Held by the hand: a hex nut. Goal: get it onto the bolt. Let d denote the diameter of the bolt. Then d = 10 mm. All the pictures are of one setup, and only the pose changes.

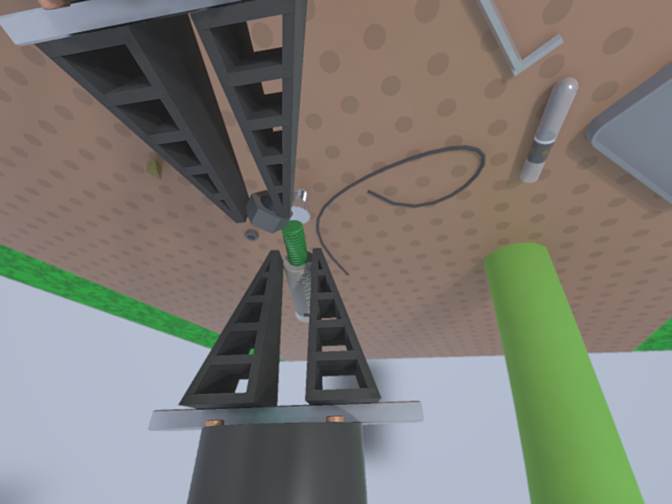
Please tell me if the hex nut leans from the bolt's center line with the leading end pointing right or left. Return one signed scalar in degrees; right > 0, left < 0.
-33
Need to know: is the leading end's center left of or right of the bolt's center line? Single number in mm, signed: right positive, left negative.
-10.5
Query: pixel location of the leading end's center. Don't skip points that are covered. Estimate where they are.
[265, 218]
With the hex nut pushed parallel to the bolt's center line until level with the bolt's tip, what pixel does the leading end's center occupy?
[267, 228]

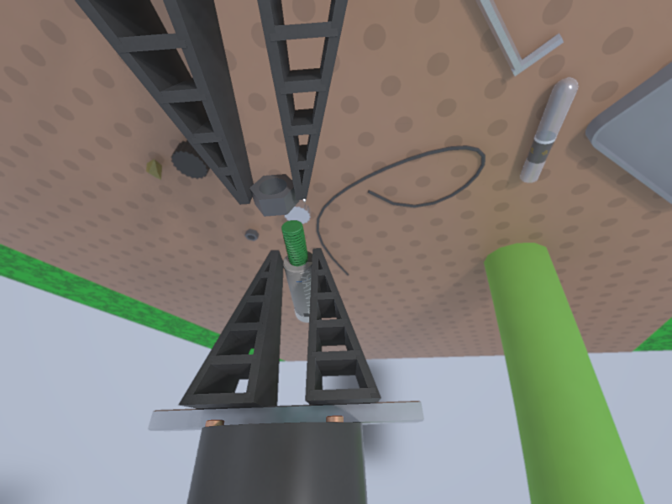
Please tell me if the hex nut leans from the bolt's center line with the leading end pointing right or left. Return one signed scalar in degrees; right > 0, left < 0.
1
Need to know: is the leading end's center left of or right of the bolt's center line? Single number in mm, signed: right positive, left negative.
-4.0
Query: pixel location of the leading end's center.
[277, 203]
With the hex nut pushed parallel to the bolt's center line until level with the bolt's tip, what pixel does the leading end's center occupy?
[282, 226]

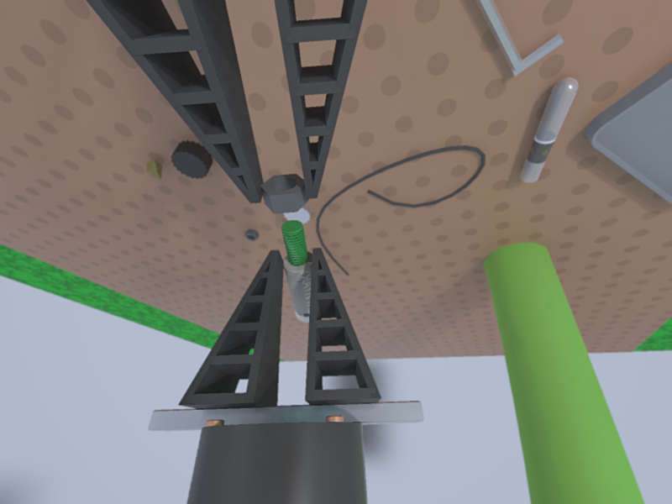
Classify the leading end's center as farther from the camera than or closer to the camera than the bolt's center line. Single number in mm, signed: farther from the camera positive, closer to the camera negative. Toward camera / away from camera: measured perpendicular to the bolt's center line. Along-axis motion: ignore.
0.0
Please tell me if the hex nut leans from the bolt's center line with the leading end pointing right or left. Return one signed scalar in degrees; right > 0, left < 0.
0
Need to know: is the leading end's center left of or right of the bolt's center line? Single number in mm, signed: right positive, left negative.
0.0
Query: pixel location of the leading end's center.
[287, 202]
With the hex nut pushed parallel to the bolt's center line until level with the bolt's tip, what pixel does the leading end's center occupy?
[291, 225]

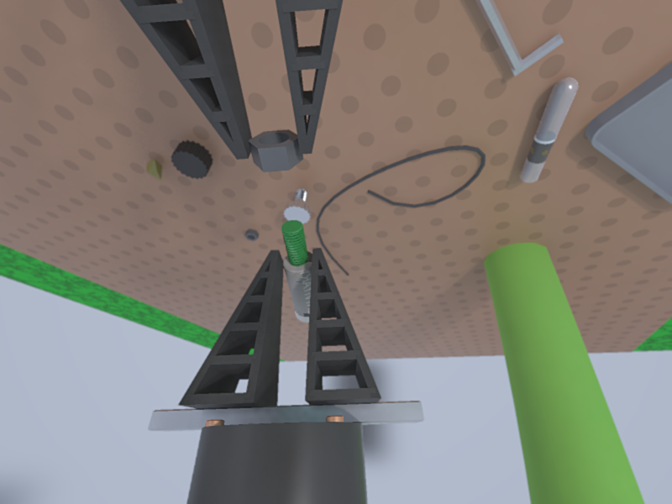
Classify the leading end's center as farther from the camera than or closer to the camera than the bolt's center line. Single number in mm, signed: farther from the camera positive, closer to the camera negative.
0.0
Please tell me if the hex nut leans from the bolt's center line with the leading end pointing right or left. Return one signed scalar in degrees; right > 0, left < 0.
0
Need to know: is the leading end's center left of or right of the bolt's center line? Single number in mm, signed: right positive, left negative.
0.0
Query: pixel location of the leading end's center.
[278, 161]
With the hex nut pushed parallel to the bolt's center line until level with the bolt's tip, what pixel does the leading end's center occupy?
[291, 225]

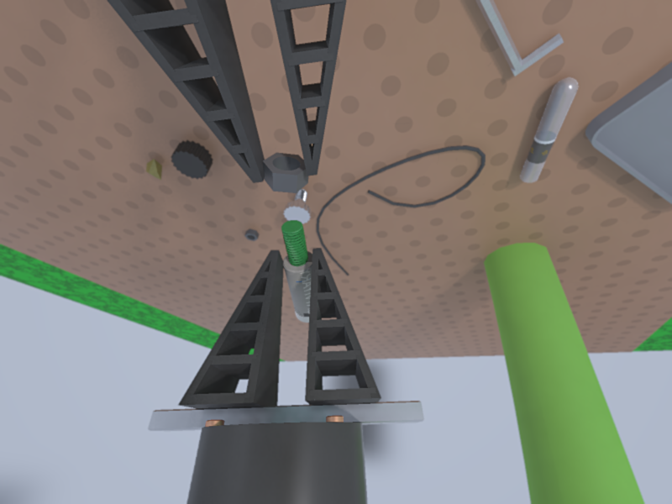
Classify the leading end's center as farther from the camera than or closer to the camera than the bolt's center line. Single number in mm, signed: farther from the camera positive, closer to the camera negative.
7.7
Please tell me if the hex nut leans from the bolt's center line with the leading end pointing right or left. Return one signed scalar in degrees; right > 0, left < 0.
-10
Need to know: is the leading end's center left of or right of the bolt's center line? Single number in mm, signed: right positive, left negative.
1.2
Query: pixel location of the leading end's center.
[286, 181]
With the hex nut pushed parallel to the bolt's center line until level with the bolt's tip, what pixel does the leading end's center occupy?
[292, 215]
